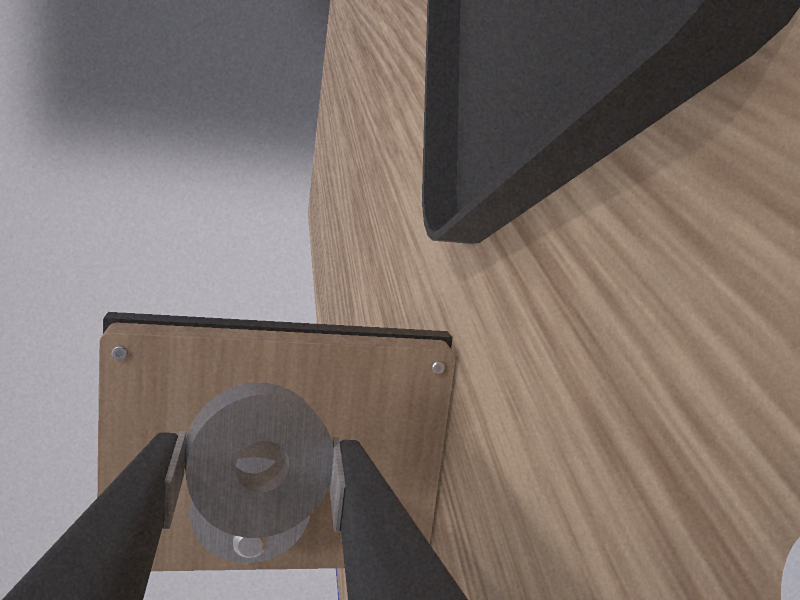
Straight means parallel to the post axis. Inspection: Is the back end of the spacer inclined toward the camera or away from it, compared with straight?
The back end is inclined 9° toward the camera.
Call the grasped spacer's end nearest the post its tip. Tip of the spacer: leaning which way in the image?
Left
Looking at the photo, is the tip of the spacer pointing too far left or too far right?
It's pointing too far left.
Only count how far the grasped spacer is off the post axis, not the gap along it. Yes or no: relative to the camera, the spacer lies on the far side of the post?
No
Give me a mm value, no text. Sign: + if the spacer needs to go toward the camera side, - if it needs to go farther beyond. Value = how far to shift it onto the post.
-29
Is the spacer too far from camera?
No
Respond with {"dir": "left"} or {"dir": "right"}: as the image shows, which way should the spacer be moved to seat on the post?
{"dir": "left"}
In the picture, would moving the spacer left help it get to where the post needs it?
Yes
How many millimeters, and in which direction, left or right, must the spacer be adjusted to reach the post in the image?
1 mm, left
